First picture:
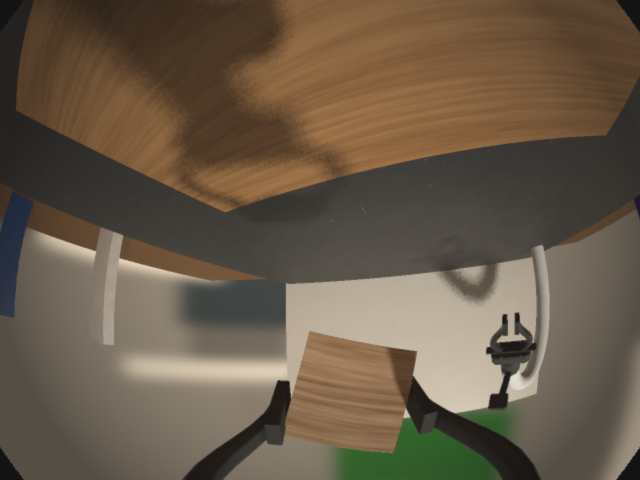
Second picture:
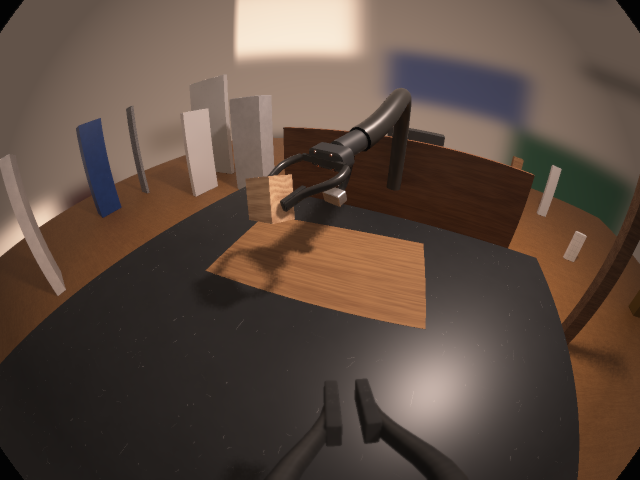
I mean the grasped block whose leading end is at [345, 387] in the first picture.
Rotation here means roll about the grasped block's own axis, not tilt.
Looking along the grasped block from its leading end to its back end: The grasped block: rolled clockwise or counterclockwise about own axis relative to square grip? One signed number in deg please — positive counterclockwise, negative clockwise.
15
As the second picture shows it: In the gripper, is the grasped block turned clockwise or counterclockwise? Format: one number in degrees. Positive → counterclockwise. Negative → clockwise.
15
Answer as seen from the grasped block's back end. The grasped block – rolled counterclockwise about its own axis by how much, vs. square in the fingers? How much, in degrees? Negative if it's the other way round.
-15
